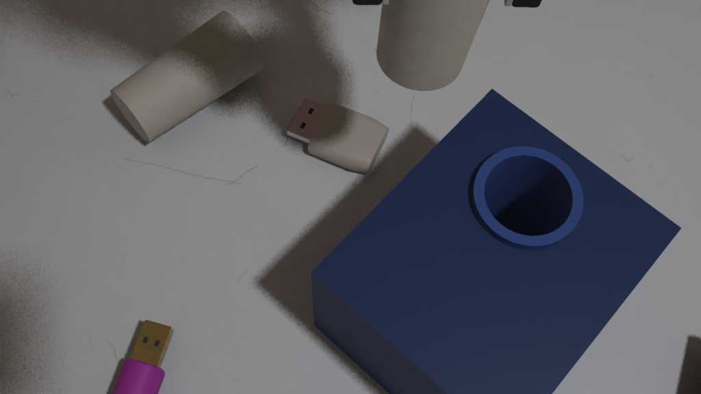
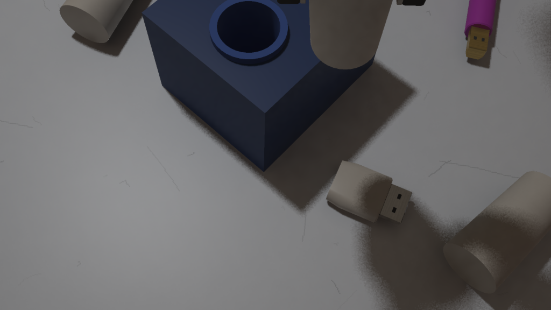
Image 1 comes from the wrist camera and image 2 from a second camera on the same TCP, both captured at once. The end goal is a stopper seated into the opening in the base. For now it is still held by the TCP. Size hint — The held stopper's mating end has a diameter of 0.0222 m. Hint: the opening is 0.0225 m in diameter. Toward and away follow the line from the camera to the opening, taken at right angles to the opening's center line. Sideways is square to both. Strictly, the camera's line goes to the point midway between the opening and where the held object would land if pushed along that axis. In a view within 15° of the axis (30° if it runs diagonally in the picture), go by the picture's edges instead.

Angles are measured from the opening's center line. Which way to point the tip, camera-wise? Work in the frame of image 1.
Away from the camera.
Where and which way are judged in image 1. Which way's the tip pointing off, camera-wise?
Toward the camera.
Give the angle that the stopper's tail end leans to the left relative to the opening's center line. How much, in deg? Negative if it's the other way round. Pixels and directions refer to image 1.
-2
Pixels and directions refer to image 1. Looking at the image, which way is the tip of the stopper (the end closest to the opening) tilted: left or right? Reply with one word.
left
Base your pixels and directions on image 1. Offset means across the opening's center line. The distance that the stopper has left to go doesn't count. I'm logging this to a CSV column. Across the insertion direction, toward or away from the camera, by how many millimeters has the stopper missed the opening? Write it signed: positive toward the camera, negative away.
-11.7
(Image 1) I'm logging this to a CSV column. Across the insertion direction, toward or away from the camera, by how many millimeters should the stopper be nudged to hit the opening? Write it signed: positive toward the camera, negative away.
11.7
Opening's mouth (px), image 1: (528, 194)
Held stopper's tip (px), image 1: (419, 55)
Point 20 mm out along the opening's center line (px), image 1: (549, 158)
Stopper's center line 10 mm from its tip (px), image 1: (427, 27)
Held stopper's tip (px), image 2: (344, 39)
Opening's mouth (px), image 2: (248, 26)
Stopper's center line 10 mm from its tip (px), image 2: (347, 20)
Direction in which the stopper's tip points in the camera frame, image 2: [0.04, 0.35, 0.93]
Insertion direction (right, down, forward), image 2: [-0.03, 0.42, 0.91]
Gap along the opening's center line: 25.7 mm
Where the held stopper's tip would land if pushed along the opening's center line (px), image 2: (334, 84)
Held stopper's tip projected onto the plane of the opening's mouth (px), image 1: (409, 112)
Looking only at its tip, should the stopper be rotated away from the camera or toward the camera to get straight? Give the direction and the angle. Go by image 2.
Toward the camera, 4°
